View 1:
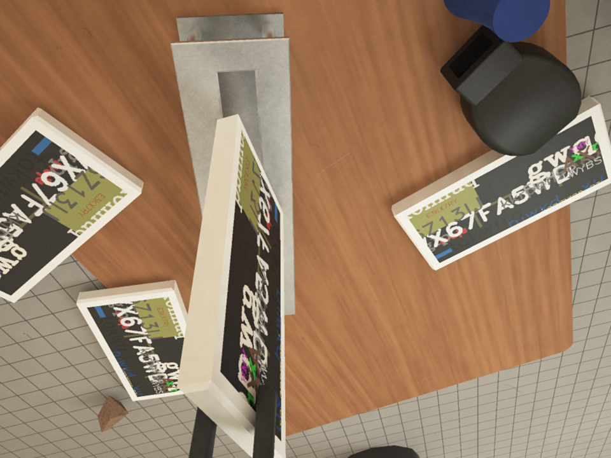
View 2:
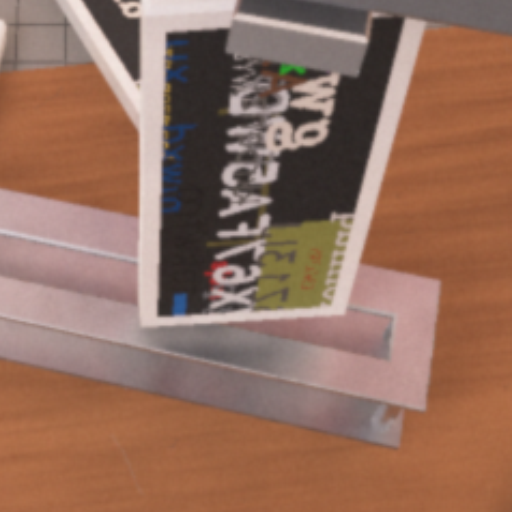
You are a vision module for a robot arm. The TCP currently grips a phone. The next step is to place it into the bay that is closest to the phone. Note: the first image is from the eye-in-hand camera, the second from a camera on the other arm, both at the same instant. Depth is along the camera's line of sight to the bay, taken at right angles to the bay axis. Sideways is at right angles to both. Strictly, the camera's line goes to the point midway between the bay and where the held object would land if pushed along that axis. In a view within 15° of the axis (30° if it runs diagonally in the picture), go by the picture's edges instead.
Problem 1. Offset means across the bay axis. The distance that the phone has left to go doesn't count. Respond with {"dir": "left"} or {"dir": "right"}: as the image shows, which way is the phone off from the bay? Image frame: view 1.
{"dir": "right"}

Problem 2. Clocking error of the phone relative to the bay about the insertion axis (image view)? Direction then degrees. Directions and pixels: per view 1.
CCW 16 deg

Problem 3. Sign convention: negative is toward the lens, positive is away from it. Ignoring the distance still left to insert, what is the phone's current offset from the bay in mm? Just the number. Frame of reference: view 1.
10.1

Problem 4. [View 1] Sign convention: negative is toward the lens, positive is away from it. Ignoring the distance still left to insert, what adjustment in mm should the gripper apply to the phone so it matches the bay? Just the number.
-10.1

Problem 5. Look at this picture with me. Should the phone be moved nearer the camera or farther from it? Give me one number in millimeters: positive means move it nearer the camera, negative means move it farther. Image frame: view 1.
+10.1 mm

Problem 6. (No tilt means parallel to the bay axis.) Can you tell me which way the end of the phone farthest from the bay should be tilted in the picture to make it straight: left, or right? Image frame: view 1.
Right

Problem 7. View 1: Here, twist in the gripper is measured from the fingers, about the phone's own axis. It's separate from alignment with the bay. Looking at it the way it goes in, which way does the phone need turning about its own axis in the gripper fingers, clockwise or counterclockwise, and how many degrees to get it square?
16° clockwise

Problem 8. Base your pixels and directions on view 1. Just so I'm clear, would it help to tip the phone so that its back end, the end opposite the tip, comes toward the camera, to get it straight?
Yes

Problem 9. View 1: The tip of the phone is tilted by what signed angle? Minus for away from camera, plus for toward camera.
+5°

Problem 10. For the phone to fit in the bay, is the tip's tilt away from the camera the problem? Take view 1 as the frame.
No
